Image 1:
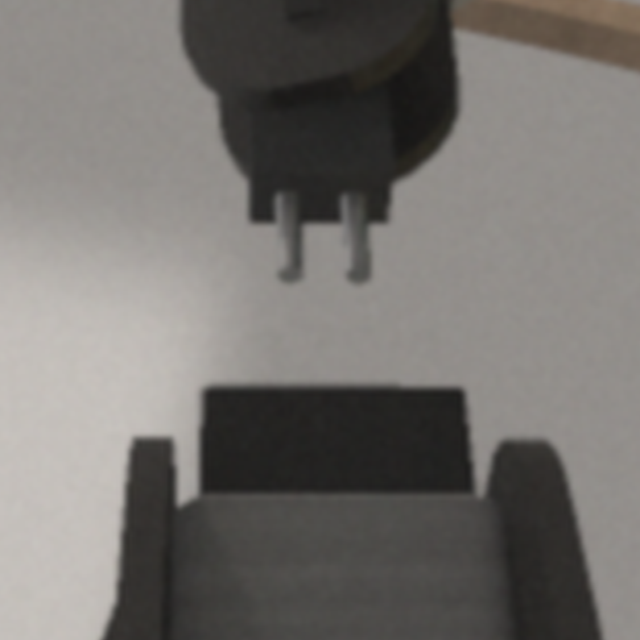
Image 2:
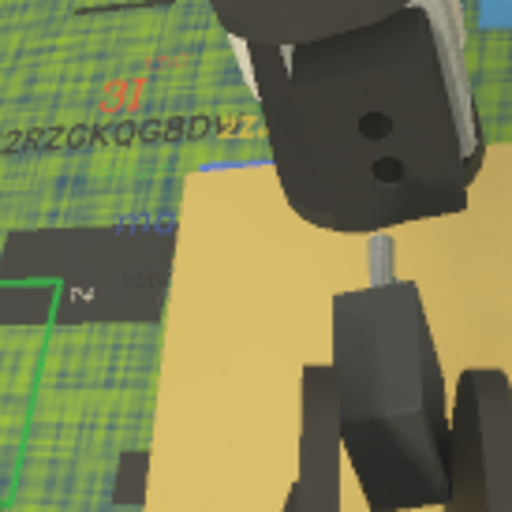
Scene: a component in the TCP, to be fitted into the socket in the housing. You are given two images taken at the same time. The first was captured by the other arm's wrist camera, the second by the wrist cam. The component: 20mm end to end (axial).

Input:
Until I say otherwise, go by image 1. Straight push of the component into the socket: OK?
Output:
Yes. It's lined up and straight, so push it straight in.
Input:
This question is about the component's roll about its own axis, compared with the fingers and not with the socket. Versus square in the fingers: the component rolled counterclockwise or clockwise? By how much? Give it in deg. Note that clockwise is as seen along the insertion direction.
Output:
17° counterclockwise
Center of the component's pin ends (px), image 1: (325, 275)
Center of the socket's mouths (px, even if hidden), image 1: (329, 439)
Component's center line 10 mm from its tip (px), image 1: (319, 179)
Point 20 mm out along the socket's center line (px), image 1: (319, 222)
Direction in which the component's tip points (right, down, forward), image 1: [0.00, 0.87, -0.50]
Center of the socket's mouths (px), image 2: (382, 150)
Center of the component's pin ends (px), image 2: (388, 265)
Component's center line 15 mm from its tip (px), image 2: (393, 408)
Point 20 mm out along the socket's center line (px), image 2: (388, 310)
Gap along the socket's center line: 1.47 cm
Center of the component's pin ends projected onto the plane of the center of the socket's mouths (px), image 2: (383, 152)
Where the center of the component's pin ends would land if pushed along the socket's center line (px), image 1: (333, 439)
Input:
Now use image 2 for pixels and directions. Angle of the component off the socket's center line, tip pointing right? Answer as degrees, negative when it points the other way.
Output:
0
